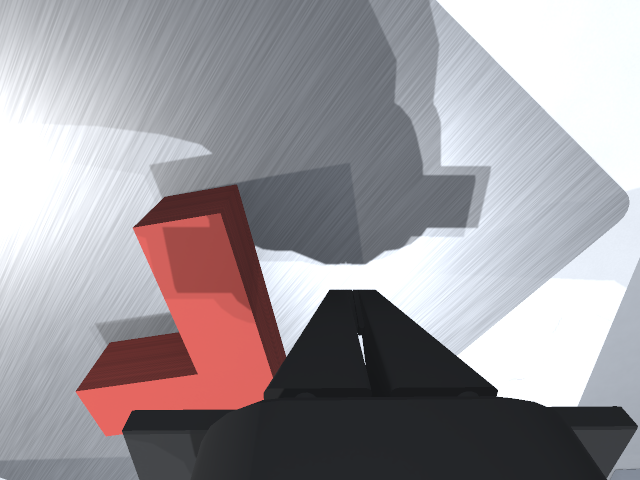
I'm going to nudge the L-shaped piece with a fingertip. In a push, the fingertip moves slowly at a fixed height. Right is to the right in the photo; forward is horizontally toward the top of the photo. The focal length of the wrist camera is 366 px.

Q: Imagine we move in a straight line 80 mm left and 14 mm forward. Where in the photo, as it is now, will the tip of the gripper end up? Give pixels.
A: (137, 264)

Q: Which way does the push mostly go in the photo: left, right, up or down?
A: left

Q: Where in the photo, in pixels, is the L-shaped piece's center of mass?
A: (202, 336)

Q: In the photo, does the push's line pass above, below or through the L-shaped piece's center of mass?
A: Above it

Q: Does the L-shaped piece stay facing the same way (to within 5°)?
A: No.

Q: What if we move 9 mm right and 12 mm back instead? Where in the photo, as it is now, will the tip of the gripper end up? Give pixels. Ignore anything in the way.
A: (373, 317)

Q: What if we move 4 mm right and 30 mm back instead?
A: (358, 350)

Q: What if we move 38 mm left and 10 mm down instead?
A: (258, 280)

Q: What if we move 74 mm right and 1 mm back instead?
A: (538, 294)

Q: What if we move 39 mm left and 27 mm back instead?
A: (257, 347)
